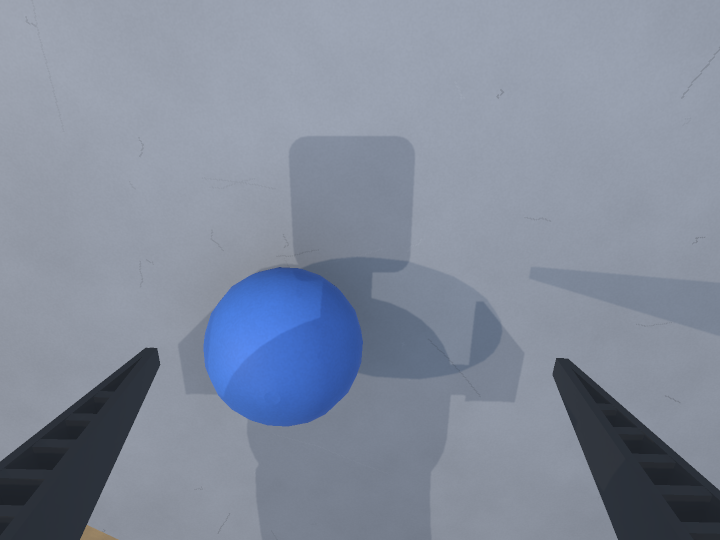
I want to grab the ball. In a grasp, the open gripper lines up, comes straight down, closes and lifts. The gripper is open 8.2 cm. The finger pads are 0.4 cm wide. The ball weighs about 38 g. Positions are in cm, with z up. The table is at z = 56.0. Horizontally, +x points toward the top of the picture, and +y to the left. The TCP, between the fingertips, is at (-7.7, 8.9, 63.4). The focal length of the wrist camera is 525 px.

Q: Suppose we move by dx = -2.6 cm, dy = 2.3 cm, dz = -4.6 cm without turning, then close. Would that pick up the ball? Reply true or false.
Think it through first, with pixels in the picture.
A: Open fingertips: (152, 333) and (418, 340)
Their height above the table: 2.8 cm
Way in: clear.
The fingers overlap it by 2.1 cm from their tips.
Width at the pads: 4.7 cm
Once gripped, the pads press on it about 15° from head-on.
Weight: about 38 g
Center of mass: (284, 345), 0.6 cm horizontally from the middle of where it's gripped
The pads can hold that.
Answer: true

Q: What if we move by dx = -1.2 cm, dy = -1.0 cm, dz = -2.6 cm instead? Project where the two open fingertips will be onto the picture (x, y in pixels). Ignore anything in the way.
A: (240, 331) and (552, 339)
